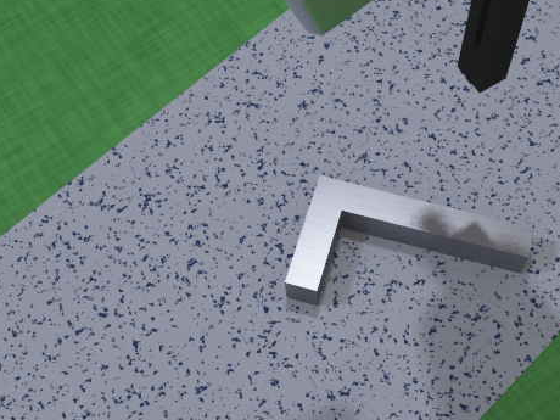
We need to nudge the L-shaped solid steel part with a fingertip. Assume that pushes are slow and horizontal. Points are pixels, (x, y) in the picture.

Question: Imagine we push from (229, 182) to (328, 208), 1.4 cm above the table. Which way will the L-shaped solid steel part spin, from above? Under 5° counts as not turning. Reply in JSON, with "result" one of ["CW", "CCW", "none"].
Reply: {"result": "none"}
